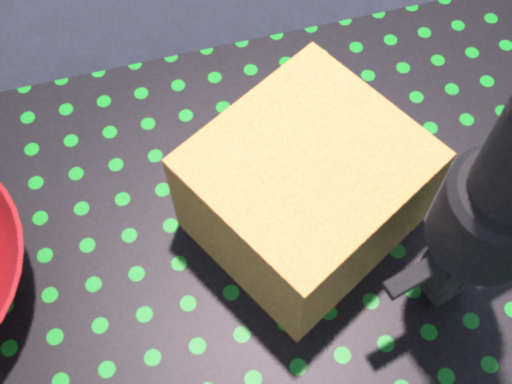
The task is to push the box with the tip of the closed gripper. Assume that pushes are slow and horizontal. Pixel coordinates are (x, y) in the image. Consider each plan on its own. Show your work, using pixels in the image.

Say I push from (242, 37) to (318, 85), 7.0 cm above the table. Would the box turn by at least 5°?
Center of mass: (304, 192)
Looking along the push, its line passes 5.4 cm left of the center of mass.
Pushing on the left turns it clockwise.
Answer: Yes

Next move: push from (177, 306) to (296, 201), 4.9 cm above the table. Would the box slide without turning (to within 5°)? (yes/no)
Center of mass: (304, 192)
Looking along the push, its line passes 0.3 cm right of the center of mass.
That leaves almost no lever to turn it.
Answer: yes
